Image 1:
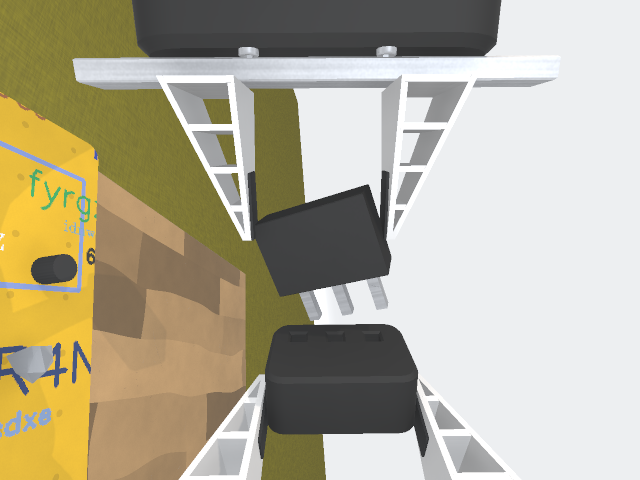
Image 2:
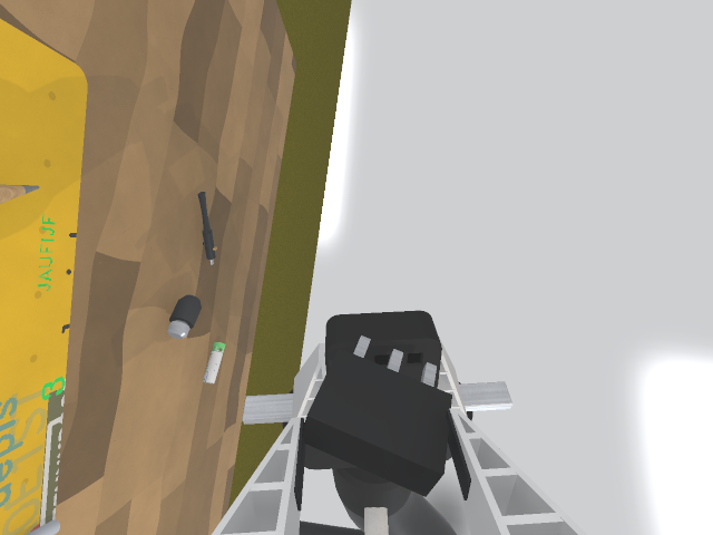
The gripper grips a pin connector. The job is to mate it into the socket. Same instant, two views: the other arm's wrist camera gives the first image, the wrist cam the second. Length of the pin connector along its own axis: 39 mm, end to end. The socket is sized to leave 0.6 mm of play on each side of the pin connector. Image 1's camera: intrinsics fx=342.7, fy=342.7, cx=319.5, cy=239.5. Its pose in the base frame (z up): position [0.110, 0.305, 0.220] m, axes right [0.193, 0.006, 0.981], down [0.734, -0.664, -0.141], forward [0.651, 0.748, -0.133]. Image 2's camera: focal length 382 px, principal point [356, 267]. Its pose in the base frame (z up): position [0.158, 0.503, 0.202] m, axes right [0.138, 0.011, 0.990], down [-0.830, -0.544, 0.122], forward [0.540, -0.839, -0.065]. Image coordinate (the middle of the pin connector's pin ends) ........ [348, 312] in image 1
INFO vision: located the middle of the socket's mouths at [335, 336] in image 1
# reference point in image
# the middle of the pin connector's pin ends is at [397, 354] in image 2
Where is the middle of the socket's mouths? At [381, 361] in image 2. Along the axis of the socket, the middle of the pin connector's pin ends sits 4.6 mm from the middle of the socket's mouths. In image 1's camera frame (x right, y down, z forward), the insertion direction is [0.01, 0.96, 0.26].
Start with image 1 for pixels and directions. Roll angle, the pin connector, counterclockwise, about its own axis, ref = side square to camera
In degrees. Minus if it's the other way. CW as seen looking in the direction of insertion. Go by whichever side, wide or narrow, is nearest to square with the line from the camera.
-21.1
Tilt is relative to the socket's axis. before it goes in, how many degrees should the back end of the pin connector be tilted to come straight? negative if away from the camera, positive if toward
-2.2°
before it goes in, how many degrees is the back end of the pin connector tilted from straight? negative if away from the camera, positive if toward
+2.2°
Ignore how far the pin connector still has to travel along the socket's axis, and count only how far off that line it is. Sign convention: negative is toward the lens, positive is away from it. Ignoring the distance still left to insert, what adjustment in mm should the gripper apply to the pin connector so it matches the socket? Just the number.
-8
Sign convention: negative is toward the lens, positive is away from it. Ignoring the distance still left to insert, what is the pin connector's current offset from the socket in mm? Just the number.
8
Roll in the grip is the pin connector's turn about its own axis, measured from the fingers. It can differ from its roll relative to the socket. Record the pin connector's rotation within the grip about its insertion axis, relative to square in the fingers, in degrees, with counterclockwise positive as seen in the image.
-16.3°
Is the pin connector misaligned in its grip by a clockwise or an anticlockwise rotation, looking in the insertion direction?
Clockwise
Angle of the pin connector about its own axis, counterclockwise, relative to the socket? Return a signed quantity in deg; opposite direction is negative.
-16.4
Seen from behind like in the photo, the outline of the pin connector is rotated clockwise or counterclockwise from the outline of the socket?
clockwise
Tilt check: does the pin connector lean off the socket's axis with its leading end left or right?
right
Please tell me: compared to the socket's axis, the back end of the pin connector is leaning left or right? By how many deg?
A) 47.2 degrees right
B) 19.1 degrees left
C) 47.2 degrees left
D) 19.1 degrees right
B
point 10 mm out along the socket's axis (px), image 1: [335, 308]
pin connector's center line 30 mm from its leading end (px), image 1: [318, 231]
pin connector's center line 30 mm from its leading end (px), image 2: [375, 428]
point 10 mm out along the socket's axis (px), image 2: [384, 382]
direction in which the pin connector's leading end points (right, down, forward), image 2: [0.28, -0.51, 0.81]
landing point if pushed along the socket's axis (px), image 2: [395, 344]
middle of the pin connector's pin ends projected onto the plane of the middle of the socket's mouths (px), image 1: [348, 324]
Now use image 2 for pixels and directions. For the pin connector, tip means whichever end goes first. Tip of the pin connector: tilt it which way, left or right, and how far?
19.1° to the left
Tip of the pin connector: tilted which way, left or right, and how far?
19.1° to the right
